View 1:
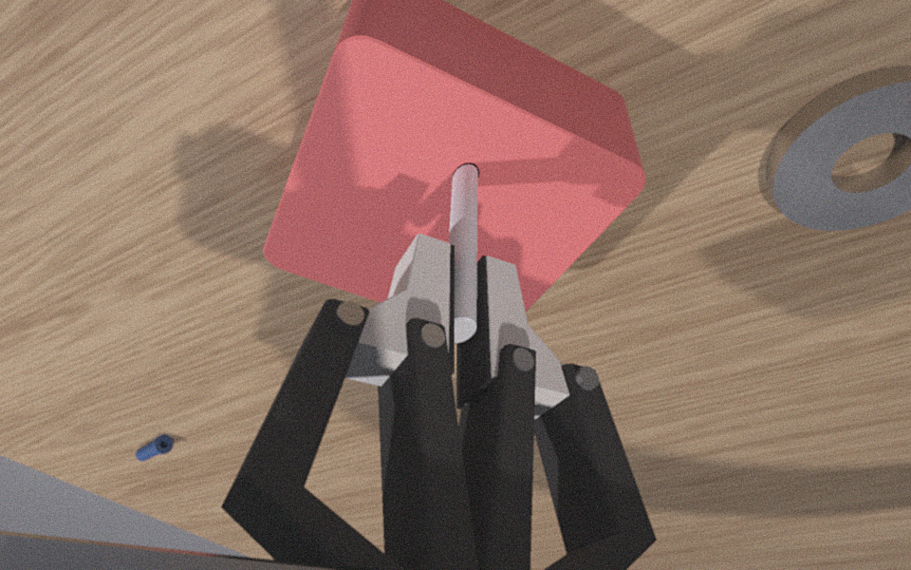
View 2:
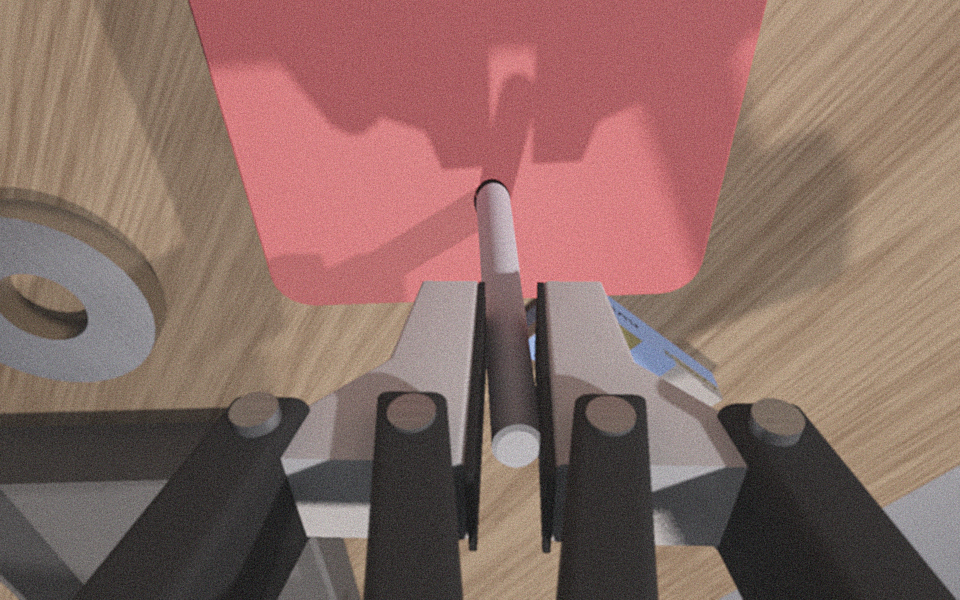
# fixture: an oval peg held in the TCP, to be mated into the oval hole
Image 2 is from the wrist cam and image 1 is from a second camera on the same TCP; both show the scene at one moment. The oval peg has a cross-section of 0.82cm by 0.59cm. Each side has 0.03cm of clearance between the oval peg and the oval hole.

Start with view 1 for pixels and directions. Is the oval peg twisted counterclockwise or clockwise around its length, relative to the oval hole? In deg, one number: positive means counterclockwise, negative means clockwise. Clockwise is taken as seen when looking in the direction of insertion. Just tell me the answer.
0

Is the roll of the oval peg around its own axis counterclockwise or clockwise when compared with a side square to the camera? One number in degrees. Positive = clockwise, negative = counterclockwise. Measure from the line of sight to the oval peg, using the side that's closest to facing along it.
26

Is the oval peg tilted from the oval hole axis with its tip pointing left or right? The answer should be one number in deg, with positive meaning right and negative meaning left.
0

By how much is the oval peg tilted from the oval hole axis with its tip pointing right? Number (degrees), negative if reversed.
0

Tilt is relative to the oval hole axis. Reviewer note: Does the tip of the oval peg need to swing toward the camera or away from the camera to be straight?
The tip needs to swing 3° toward the camera.
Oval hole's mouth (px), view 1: [465, 175]
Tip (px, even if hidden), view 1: [465, 176]
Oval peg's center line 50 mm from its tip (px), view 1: [459, 327]
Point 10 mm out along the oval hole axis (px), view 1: [464, 201]
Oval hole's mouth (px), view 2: [491, 200]
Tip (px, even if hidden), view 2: [493, 201]
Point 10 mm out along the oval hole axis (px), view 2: [494, 232]
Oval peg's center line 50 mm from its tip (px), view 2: [516, 441]
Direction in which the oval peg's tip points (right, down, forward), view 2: [-0.04, -0.67, 0.74]
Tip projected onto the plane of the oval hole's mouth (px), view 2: [493, 200]
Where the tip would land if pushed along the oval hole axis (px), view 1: [465, 175]
